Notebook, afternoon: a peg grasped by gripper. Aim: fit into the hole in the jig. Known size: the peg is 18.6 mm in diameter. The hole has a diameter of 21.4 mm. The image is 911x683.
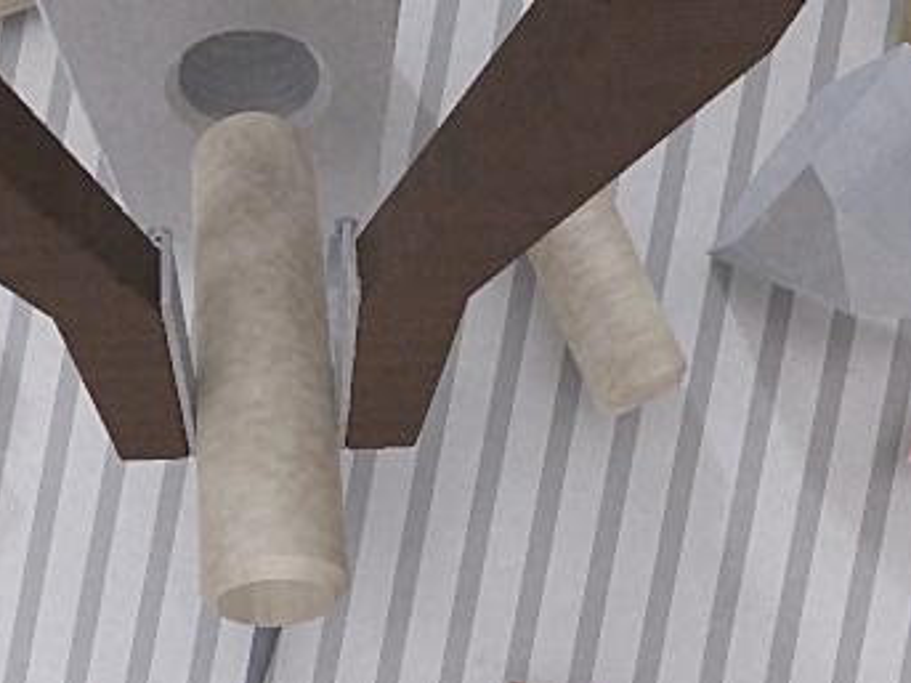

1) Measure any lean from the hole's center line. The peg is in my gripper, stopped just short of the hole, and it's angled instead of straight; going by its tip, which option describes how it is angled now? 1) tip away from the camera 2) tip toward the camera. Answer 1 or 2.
1
